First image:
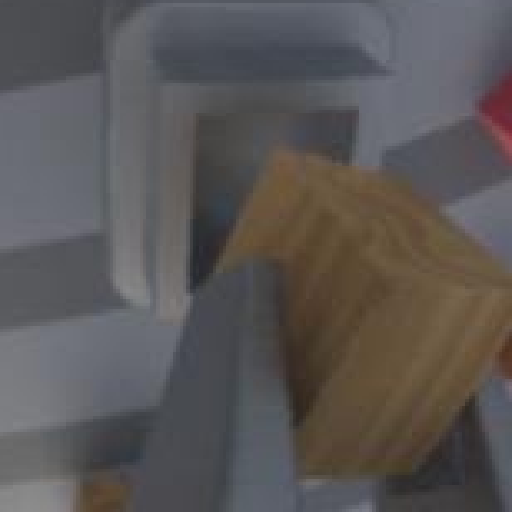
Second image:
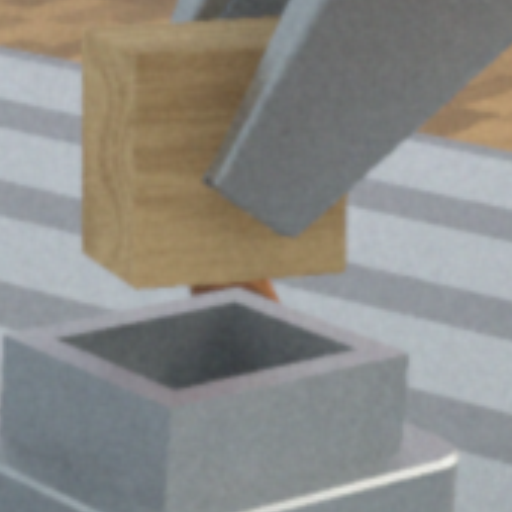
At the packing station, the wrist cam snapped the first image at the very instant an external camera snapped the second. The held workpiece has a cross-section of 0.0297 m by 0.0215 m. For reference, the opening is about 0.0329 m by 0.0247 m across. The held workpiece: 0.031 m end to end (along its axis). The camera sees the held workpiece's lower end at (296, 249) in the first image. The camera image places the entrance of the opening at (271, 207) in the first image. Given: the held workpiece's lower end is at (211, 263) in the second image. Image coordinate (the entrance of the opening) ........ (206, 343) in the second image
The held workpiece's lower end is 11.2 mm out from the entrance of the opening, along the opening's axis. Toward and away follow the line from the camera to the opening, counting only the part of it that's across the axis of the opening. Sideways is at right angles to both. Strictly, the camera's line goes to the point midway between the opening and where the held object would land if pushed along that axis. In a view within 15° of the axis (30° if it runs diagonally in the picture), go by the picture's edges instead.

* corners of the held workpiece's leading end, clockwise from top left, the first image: (274, 145), (402, 175), (315, 334), (187, 317)
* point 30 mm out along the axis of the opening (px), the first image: (341, 330)
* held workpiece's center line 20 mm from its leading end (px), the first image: (359, 335)
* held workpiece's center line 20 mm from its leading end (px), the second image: (213, 117)
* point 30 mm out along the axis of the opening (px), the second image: (220, 128)
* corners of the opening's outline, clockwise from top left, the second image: (54, 338), (235, 301), (357, 349), (174, 390)
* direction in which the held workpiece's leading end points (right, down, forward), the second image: [0.01, 0.97, 0.23]
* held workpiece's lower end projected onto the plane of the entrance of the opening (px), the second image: (206, 342)
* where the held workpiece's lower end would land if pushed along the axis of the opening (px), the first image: (274, 209)

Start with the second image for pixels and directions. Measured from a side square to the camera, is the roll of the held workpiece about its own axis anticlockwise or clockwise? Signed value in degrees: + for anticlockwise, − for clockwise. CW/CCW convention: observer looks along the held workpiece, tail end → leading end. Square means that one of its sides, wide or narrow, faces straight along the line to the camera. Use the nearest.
21.3

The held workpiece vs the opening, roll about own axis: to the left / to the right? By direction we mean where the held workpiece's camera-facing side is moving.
left

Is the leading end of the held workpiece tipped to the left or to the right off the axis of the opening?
right

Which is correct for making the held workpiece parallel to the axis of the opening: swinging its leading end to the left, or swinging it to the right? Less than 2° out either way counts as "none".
left

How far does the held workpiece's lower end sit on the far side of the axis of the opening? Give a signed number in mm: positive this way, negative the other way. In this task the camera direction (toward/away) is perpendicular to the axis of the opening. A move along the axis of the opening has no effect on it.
1

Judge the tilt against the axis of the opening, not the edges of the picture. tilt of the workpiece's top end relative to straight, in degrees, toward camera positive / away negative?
-2.7°

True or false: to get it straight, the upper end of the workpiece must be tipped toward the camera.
True
